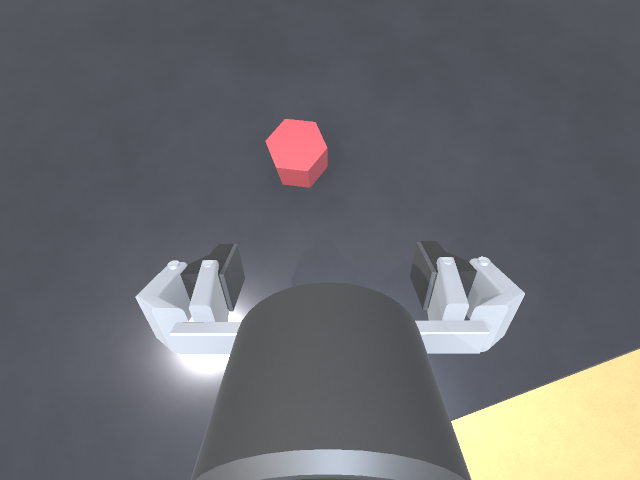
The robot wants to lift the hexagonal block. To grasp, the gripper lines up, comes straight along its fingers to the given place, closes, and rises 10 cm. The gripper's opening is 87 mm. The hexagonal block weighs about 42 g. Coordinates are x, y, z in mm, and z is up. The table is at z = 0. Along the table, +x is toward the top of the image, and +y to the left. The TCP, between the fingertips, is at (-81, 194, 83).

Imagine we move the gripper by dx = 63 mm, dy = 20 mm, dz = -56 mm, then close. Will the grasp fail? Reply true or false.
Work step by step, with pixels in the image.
Open fingertips: (242, 189) and (357, 187)
Their height above the table: 27 mm
Way in: clear.
Between the pads: nothing. They close 5 mm short of it.
Answer: true
